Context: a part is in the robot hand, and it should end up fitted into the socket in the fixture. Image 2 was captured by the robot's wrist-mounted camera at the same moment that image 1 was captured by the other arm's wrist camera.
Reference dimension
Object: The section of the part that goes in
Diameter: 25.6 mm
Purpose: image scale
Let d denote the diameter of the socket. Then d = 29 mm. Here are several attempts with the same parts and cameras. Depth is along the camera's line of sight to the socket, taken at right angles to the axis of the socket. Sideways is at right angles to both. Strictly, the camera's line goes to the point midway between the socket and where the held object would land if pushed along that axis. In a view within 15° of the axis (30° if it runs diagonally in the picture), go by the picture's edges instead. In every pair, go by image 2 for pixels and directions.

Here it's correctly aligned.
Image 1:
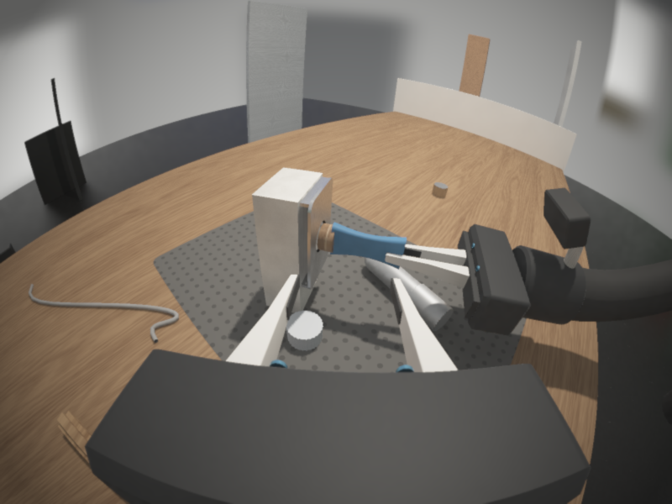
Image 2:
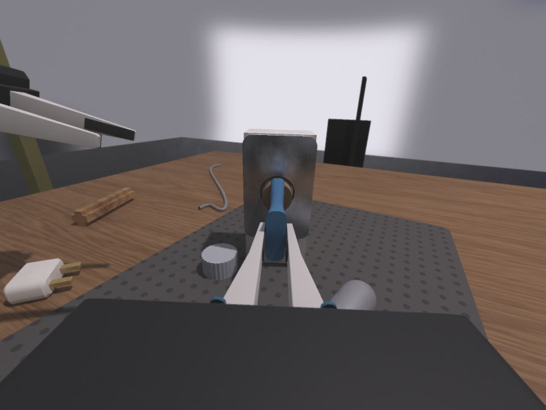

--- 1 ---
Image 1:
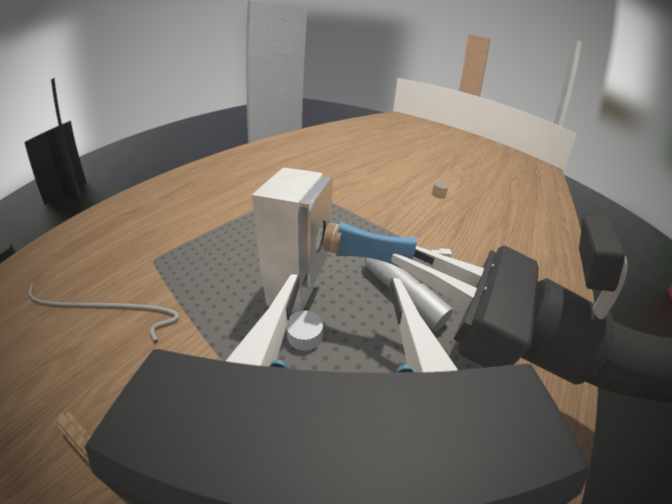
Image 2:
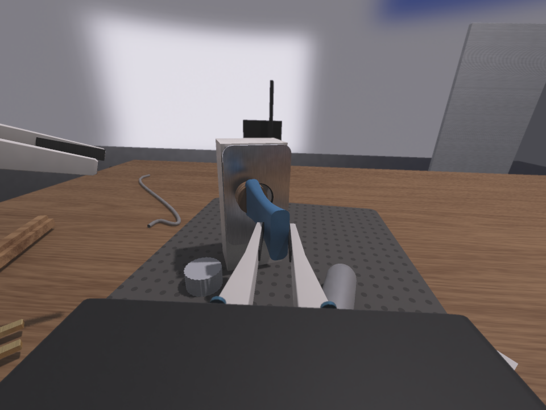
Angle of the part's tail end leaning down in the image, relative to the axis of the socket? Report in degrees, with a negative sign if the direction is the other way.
0
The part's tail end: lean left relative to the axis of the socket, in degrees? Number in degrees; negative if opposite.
0
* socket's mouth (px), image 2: (258, 198)
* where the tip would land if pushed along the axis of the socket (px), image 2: (247, 191)

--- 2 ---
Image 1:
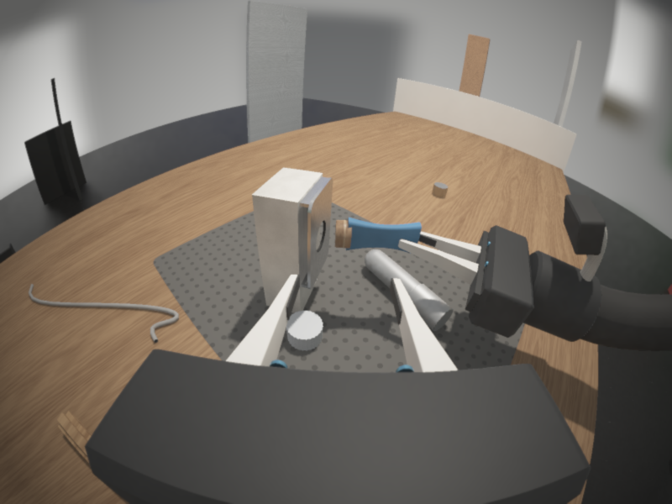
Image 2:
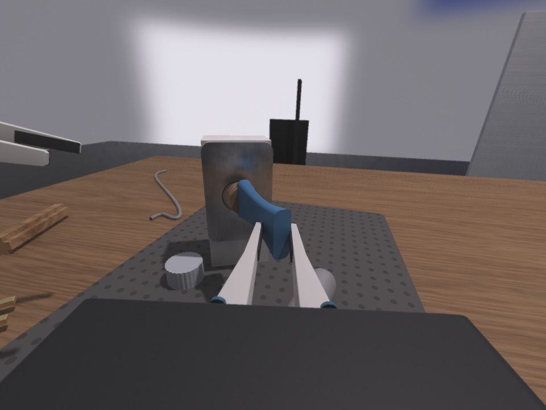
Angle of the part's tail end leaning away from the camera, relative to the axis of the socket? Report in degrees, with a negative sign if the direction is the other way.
+2
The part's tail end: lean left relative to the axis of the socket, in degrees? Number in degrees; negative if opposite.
-14
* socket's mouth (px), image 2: (238, 196)
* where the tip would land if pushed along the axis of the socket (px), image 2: (238, 190)

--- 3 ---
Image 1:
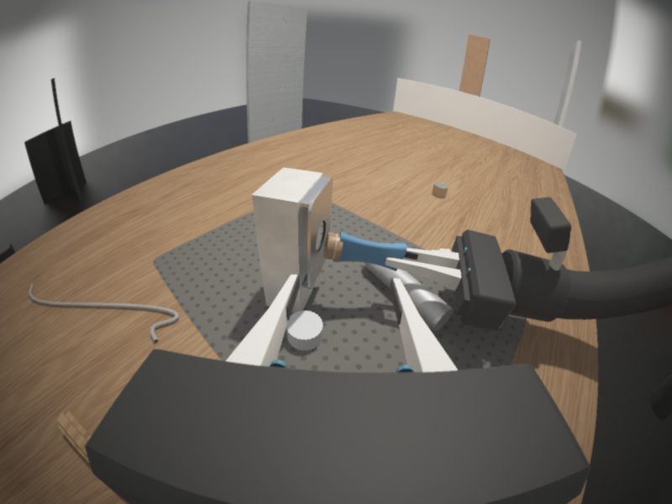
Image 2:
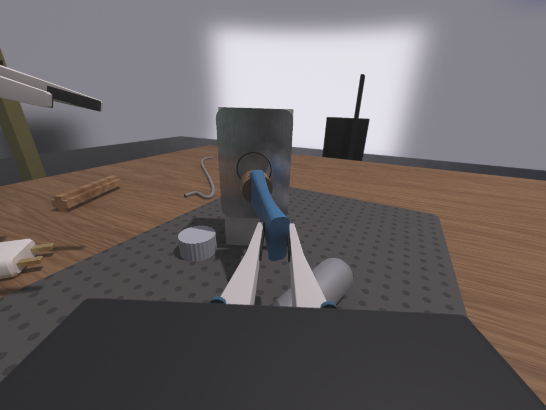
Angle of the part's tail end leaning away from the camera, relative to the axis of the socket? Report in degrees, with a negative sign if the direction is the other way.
+3
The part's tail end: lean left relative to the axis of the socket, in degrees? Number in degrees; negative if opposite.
-19
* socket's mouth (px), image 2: (253, 170)
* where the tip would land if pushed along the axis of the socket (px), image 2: (255, 181)

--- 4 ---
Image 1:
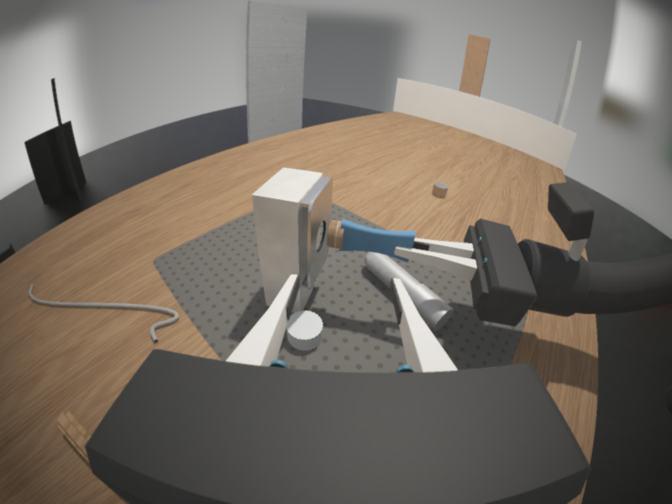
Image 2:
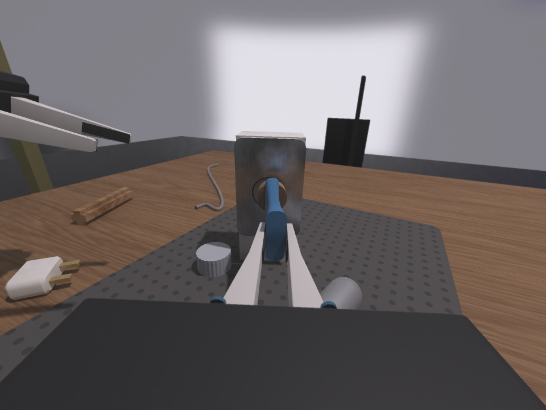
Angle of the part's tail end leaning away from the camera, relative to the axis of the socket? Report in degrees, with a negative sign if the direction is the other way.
-1
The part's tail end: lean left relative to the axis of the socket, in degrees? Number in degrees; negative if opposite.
-4
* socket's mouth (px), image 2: (268, 193)
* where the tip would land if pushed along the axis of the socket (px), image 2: (271, 190)

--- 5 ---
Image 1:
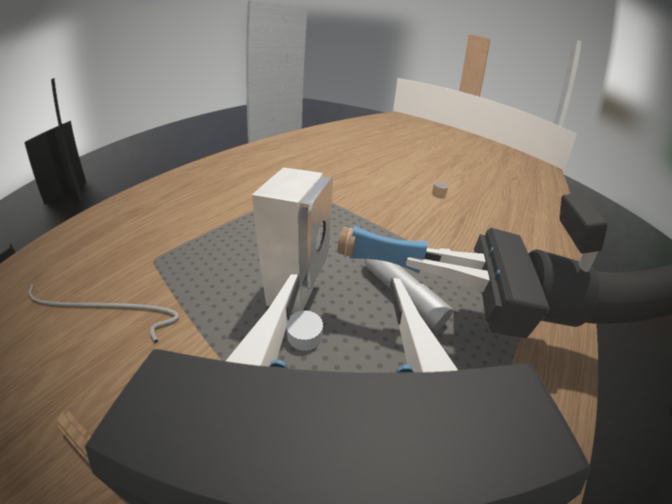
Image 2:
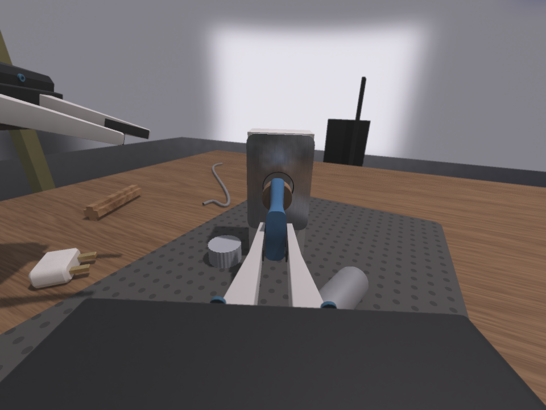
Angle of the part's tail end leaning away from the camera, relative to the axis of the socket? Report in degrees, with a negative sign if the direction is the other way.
0
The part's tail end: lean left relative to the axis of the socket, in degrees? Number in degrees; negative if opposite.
0
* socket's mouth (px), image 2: (278, 187)
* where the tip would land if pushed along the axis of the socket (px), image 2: (277, 186)
